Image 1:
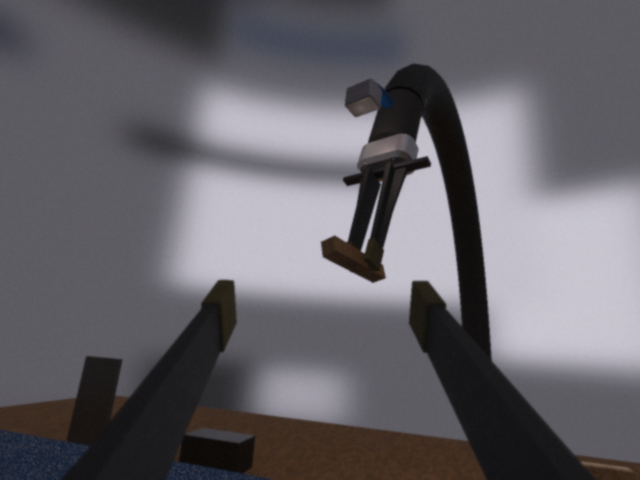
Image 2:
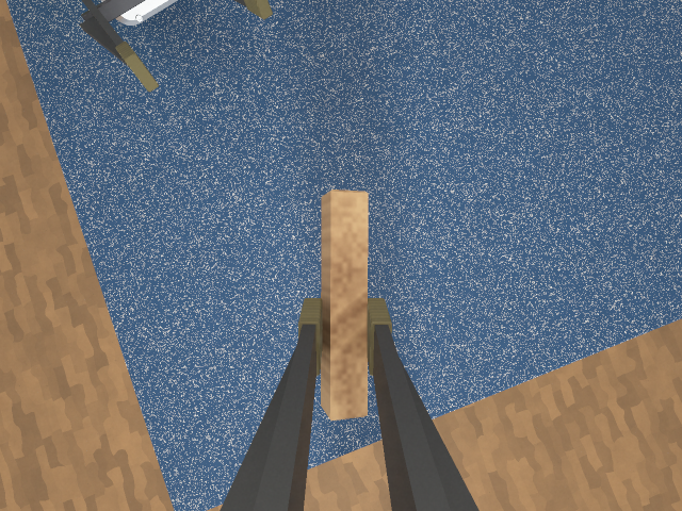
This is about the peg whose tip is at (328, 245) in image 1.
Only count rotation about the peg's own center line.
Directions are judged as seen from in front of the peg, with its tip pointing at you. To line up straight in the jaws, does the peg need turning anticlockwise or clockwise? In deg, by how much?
16° clockwise

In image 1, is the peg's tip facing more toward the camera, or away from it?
Toward

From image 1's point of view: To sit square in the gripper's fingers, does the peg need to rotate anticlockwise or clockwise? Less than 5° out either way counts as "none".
Clockwise
